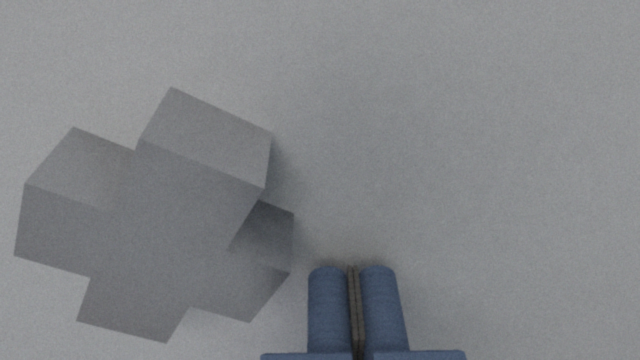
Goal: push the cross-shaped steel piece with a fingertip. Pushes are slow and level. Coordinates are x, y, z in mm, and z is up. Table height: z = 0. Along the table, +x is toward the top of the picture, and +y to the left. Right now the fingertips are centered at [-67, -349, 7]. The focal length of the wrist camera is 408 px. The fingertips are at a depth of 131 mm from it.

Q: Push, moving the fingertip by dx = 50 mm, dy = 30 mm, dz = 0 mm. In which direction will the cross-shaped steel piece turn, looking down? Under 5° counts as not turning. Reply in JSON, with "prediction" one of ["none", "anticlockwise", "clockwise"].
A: {"prediction": "anticlockwise"}
